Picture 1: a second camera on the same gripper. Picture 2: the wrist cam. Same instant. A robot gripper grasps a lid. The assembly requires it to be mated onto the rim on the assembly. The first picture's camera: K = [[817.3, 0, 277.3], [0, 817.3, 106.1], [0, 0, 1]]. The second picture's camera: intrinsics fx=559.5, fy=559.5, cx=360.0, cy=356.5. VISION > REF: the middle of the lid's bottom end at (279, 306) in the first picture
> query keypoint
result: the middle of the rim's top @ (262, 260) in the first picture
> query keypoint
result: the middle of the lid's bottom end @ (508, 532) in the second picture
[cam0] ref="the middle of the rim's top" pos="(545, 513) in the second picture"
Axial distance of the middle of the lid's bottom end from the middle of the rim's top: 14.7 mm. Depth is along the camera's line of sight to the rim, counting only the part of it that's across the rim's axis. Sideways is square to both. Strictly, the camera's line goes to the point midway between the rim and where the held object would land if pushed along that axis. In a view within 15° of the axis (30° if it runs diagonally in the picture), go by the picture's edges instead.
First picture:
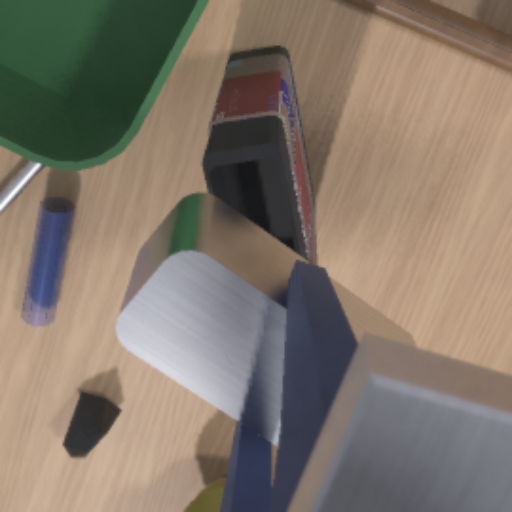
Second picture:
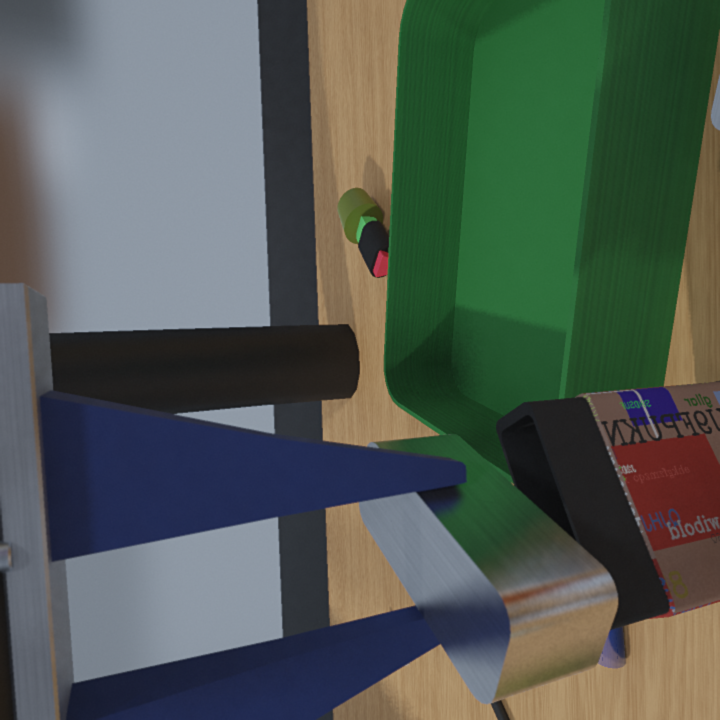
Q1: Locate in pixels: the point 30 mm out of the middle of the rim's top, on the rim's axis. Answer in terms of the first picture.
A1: (256, 338)

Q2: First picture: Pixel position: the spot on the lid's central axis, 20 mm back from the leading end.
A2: (281, 364)

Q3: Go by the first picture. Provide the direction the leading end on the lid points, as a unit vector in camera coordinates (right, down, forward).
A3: [-0.01, -0.31, 0.95]

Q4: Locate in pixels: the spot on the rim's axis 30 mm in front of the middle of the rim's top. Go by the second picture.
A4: (441, 532)

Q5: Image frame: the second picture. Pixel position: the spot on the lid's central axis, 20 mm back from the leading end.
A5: (435, 547)

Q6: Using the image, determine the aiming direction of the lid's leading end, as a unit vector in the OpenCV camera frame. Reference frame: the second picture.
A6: [0.92, -0.03, 0.40]

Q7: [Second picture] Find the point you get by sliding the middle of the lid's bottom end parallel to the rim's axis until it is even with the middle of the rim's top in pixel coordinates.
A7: (558, 523)

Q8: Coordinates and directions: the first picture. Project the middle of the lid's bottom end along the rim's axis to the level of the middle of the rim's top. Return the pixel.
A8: (280, 270)

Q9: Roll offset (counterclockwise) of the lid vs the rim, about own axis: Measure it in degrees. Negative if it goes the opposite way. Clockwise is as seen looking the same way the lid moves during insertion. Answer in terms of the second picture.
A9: 42

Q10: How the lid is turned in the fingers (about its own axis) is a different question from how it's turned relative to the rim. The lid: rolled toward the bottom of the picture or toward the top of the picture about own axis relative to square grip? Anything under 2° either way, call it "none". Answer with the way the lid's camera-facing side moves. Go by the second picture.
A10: down

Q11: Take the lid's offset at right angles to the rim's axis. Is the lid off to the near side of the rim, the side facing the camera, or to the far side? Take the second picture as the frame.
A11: near

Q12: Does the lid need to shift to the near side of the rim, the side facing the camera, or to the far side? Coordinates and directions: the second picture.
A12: far

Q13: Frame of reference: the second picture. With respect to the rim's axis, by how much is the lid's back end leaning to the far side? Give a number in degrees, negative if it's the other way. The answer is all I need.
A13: -2

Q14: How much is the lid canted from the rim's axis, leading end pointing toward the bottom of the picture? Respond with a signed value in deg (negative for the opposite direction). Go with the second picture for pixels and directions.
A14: 0

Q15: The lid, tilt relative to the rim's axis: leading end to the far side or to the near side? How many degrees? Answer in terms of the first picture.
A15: 0°
